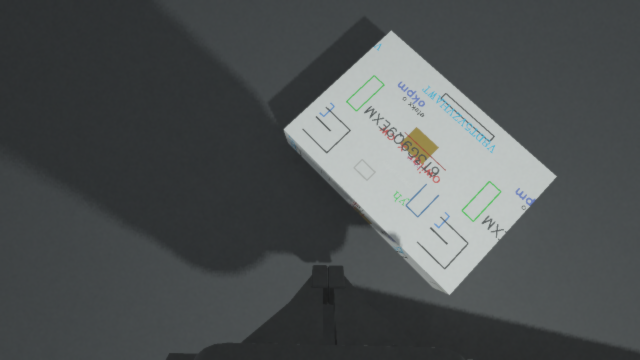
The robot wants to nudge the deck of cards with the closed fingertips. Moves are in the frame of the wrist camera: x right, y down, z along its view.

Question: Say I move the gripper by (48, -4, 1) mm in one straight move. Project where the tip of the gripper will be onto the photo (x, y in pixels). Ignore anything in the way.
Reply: (436, 264)

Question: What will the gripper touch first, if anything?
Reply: The deck of cards

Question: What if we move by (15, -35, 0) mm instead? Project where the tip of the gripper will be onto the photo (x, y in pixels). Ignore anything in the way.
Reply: (361, 194)

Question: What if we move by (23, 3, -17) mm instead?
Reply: (389, 295)
